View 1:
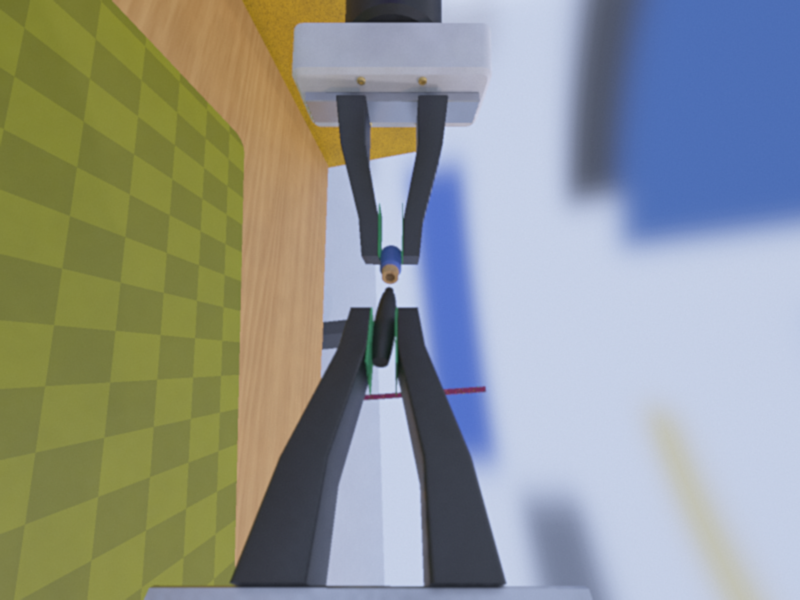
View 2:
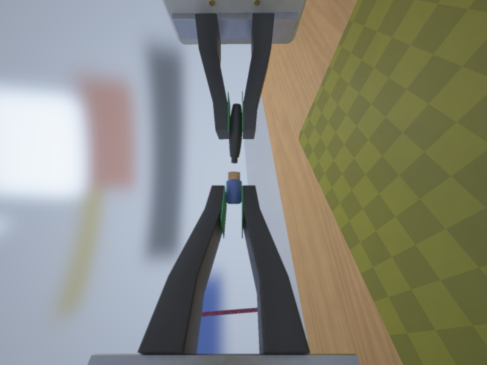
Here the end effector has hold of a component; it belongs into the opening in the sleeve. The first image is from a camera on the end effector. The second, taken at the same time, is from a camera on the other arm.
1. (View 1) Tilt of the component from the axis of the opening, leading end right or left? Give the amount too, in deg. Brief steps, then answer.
Leading end at (389, 289)
30 mm back along its center line: (384, 332)
If it were straight, that would be at (386, 333)
The difference has a component of 2.8 px left
At about 2.24 px/mm, that's 2.8 / 2.24 = 1.2 mm
Its rear end leans asin(1.2 / 30) = 2° that way, so its leading end points right
Answer: right, 2 deg
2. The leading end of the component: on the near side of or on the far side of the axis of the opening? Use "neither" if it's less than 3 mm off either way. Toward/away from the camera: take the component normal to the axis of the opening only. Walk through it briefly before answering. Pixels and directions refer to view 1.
View 1: leading end at (389, 289), opening at (390, 277)
View 2: leading end at (234, 163), opening at (234, 172)
Let g be the gap along the axis, d the offset away from view 1's camera, and s the offset to the right in view 1
s ≈ 0.0 mm
In view 1 it looks 6.4 mm out along the axis: 0.62 g + 0.79 d = 6.4
In view 2 it looks 7.4 mm out along the axis: 0.99 g - 0.14 d - 0.02 s = 7.4
Solving: g = 7.8 mm, d = 2.0 mm
Answer: neither
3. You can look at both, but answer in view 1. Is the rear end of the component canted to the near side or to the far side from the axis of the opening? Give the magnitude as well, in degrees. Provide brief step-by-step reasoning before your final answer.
Leading end at (389, 289)
30 mm back along its center line: (384, 332)
If it were straight, that would be at (386, 333)
The difference has a component of 0.5 px to the near side
At about 1.5 px/mm, that's 0.5 / 1.5 = 0.3 mm
Its rear end leans asin(0.3 / 30) = 1° that way, so its leading end points to the far side
Answer: near side, 1 deg
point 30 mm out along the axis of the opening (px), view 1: (387, 317)
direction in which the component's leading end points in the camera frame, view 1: [0.05, -0.66, 0.75]
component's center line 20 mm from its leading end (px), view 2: (235, 138)
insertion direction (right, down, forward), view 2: [0.00, 1.00, -0.09]
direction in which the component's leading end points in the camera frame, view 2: [-0.04, 1.00, -0.08]
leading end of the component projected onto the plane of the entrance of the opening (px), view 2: (234, 172)
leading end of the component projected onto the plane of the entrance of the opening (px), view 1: (389, 280)
